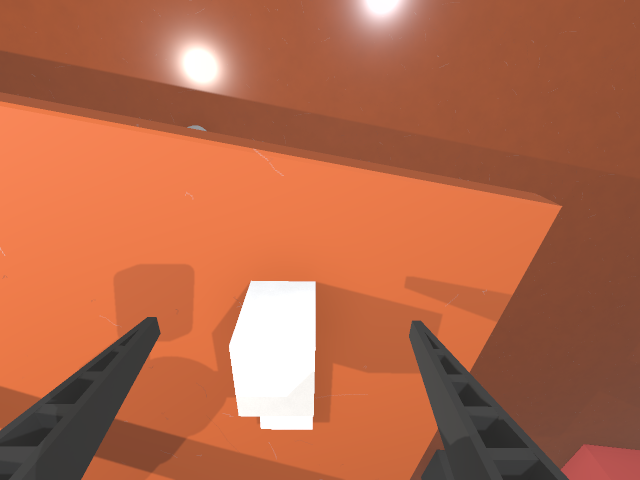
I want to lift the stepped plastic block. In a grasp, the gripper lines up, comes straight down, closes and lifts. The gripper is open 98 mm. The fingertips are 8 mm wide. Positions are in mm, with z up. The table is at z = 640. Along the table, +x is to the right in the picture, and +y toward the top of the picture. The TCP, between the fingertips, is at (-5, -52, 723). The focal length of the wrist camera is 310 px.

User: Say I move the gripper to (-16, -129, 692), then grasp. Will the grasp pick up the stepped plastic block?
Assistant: Yes
